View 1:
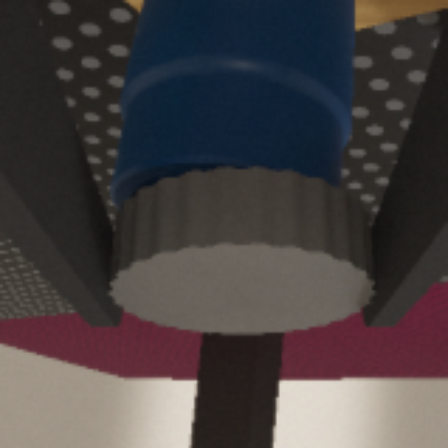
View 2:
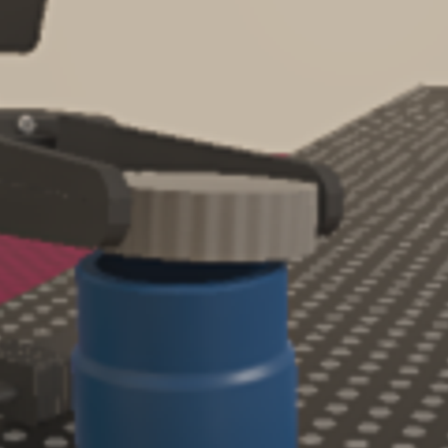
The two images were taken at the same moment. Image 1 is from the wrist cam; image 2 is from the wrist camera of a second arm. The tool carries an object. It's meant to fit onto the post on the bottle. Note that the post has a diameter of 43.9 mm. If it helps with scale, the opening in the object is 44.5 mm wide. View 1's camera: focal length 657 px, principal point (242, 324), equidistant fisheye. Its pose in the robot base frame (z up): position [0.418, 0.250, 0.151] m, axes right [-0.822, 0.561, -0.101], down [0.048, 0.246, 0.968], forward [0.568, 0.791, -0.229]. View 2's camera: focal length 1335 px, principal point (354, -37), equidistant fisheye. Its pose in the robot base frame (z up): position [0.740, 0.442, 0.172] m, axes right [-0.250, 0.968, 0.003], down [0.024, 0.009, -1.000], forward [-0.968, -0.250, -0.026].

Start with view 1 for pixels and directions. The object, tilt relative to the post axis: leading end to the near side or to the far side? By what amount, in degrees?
4 degrees to the far side
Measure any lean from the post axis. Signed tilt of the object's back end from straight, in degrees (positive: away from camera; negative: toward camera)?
-4°
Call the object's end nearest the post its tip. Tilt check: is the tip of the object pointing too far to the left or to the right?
left
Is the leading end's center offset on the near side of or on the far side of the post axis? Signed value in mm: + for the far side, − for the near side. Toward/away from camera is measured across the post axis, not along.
0
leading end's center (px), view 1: (242, 232)
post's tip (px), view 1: (223, 214)
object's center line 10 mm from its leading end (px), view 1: (242, 281)
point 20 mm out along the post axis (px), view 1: (211, 315)
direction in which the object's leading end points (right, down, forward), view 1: [0.00, -0.96, 0.29]
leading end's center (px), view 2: (198, 245)
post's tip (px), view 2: (181, 261)
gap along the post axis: 3 mm
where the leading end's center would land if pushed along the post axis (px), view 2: (198, 259)
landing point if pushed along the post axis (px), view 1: (244, 217)
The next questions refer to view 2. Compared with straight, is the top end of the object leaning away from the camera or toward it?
Away
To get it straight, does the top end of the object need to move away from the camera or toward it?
Toward
